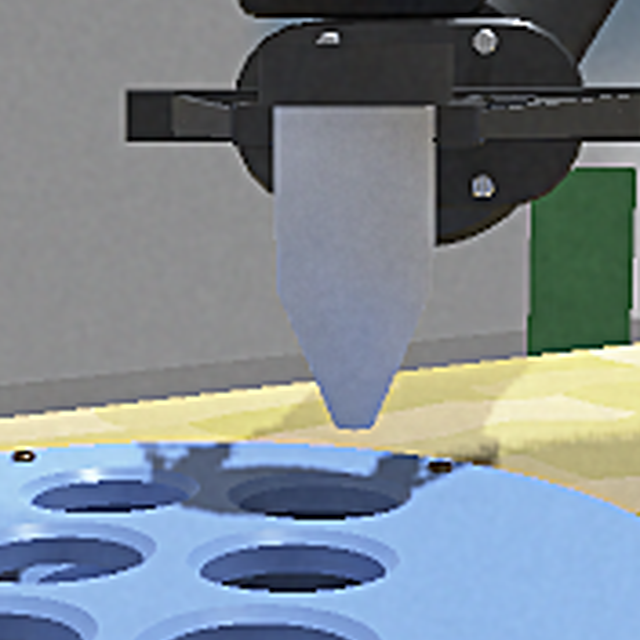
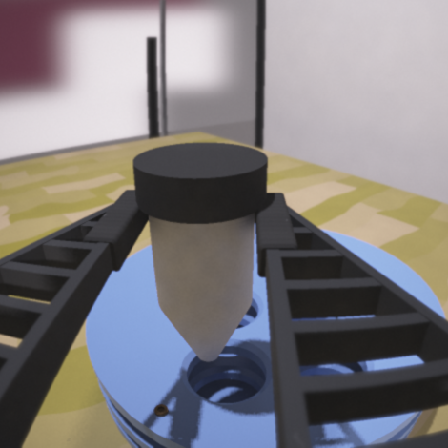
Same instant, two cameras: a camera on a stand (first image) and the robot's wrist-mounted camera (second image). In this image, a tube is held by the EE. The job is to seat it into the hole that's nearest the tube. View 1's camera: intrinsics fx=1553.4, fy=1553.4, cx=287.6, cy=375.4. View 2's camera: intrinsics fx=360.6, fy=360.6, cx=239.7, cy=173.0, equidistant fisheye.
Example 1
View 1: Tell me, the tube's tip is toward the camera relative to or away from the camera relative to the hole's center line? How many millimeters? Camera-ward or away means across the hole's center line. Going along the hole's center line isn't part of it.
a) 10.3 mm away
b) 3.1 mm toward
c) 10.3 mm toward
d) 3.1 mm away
d
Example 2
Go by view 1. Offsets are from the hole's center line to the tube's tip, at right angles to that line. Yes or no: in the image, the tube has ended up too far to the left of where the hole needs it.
No
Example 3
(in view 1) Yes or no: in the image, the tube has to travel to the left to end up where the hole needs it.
Yes
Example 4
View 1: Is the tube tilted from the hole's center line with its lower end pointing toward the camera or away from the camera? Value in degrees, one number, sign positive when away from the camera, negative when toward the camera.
0.0
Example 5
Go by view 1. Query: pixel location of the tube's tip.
[353, 425]
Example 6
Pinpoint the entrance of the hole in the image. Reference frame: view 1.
[318, 494]
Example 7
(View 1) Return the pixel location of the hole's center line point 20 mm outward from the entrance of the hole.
[318, 380]
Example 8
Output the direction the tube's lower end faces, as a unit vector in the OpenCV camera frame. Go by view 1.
[0.01, 0.98, 0.18]
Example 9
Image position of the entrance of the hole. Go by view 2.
[226, 369]
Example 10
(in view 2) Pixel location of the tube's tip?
[208, 354]
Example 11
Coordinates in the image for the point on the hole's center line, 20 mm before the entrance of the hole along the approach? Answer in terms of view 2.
[225, 327]
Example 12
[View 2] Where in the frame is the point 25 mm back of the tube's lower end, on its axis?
[204, 293]
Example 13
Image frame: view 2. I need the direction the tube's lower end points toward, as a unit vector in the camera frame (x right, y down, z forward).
[-0.01, 0.95, 0.30]
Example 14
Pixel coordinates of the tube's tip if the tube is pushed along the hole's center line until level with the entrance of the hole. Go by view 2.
[209, 376]
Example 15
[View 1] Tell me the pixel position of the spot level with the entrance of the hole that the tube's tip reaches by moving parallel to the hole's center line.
[353, 490]
